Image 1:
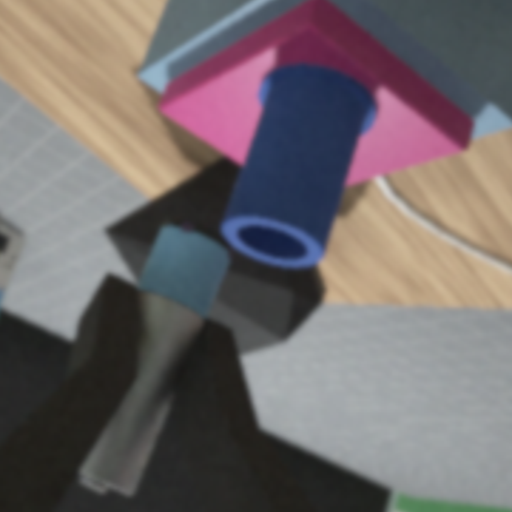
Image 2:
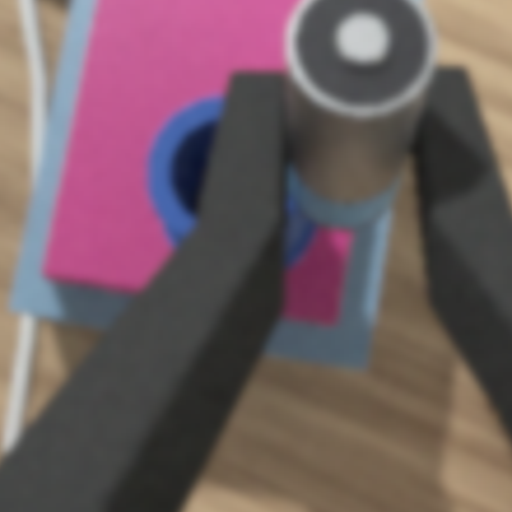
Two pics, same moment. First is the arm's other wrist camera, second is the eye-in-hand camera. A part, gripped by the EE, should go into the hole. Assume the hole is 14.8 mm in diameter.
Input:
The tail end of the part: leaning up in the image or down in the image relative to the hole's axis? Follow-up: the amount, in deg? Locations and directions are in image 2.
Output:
6° up
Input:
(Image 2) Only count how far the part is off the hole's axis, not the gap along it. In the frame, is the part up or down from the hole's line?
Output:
It's down from the line in the frame.
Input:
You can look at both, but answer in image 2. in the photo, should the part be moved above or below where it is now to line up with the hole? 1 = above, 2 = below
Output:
1
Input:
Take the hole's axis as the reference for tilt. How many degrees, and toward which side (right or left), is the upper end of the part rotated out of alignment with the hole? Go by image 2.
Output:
2° to the right
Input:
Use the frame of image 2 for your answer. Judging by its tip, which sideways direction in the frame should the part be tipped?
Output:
Right
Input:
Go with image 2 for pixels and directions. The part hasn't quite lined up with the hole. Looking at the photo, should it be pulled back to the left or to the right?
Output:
It should be pulled back to the left.
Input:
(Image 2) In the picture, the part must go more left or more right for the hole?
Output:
More left
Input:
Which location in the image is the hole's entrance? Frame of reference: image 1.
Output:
[271, 243]
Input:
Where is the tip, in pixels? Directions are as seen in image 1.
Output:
[199, 234]
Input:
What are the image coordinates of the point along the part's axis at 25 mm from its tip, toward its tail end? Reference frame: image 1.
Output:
[149, 353]
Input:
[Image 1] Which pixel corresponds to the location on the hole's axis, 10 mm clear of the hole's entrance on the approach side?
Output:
[257, 287]
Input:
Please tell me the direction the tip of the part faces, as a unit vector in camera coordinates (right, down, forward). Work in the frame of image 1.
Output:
[0.39, -0.90, 0.18]
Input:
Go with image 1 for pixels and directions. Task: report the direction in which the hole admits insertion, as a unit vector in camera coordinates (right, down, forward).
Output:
[0.33, -0.90, 0.28]
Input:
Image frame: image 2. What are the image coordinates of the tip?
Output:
[342, 177]
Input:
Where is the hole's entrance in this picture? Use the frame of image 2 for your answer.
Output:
[224, 172]
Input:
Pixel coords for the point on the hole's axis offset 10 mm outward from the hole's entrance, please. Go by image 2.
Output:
[218, 159]
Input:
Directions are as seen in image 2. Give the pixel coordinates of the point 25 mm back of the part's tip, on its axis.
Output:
[350, 120]
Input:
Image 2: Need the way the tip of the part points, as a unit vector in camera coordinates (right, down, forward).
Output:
[-0.02, 0.31, 0.95]
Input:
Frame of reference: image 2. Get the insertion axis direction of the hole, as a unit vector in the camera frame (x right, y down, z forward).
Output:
[0.00, 0.21, 0.98]
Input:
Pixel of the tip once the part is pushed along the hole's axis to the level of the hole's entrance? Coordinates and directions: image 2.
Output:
[342, 184]
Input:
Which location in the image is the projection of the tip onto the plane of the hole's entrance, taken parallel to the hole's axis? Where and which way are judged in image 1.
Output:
[209, 206]
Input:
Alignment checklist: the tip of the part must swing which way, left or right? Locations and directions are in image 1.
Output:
left
